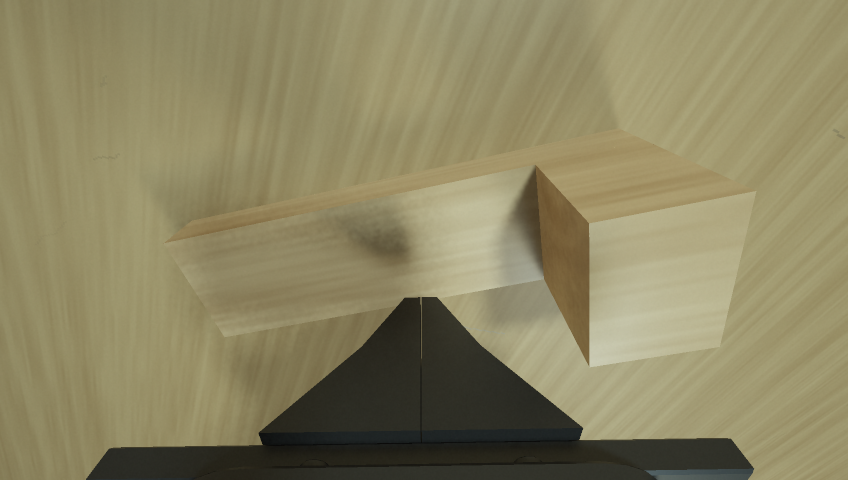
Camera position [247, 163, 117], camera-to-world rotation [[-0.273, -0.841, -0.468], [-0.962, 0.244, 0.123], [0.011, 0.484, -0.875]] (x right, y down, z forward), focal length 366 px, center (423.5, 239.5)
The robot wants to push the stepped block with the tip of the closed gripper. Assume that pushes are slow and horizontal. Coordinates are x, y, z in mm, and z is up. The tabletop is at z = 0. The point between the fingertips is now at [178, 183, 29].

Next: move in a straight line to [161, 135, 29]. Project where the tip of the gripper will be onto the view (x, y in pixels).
[583, 313]

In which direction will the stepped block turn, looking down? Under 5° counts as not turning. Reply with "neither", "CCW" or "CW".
neither

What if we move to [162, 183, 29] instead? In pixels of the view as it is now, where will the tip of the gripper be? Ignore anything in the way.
[434, 342]
